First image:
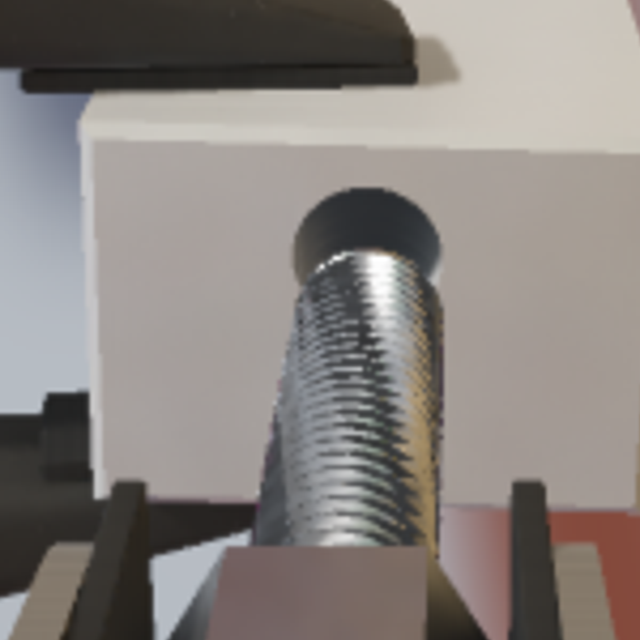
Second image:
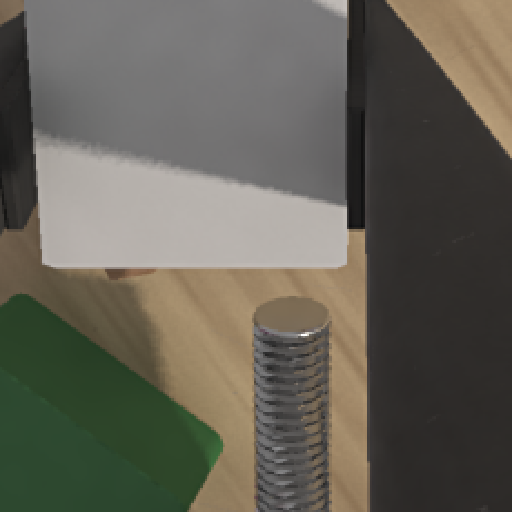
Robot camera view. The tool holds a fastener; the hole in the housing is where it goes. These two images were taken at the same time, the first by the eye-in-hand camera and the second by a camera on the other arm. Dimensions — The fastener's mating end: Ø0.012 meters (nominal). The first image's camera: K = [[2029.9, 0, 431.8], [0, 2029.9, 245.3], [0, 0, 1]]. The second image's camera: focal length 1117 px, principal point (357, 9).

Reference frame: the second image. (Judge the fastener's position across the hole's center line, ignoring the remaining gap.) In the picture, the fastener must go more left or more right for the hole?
More left
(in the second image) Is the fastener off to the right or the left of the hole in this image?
The right
